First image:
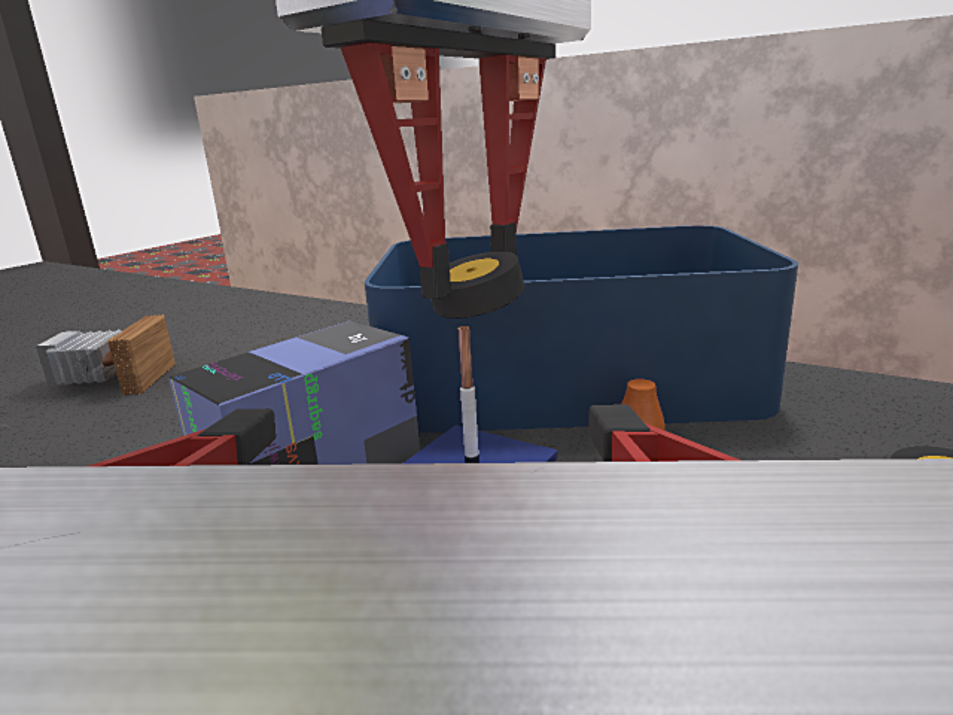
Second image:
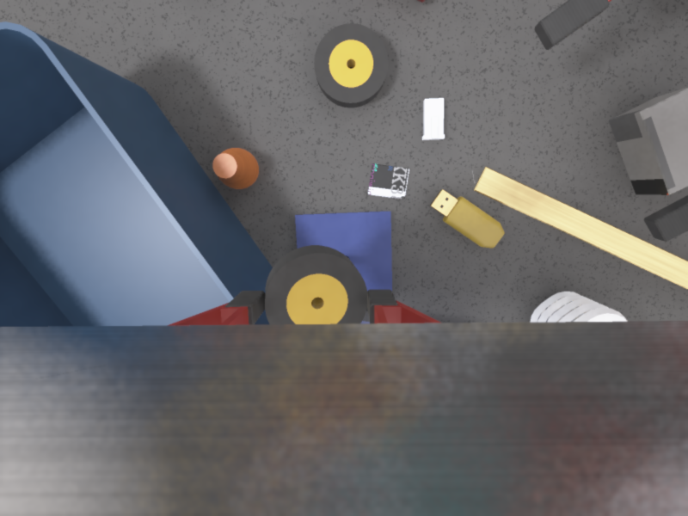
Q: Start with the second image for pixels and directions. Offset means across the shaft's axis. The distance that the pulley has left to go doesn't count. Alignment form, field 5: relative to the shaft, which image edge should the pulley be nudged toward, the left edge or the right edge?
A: Right edge
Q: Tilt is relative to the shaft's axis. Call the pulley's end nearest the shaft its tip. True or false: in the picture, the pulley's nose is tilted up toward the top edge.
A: True
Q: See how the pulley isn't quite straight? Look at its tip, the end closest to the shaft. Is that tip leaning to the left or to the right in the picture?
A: Left
